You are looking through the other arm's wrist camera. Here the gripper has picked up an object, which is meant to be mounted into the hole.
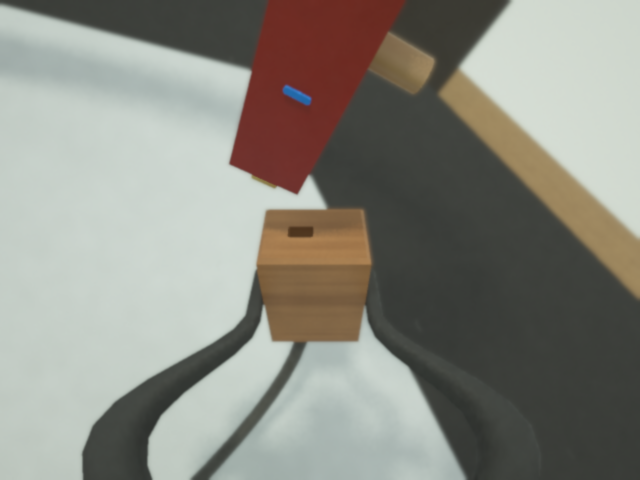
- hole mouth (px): (300, 231)
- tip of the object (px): (265, 178)
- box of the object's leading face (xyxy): [250, 167, 279, 189]
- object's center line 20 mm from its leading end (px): (294, 105)
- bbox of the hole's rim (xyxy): [287, 226, 313, 237]
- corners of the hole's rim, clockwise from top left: (288, 226), (313, 226), (313, 237), (287, 237)
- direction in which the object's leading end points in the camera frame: [-0.38, 0.48, 0.79]
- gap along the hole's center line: 15.9 mm
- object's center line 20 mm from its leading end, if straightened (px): (252, 83)

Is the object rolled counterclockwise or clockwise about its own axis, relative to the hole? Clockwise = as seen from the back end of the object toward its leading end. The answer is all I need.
clockwise

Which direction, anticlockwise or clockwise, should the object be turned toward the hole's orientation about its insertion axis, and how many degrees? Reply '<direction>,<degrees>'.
anticlockwise,10.2

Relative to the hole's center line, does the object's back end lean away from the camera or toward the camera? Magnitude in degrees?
16.8 degrees toward

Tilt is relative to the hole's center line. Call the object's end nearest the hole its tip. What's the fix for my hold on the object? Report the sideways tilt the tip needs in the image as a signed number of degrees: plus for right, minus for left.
20.2°

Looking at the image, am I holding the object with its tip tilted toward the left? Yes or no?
Yes
